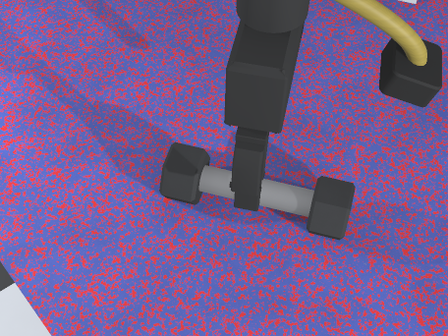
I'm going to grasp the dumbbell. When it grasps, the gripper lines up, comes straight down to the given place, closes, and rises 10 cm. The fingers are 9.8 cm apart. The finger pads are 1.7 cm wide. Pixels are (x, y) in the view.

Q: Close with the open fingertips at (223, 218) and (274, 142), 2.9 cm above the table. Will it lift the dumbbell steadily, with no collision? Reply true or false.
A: false
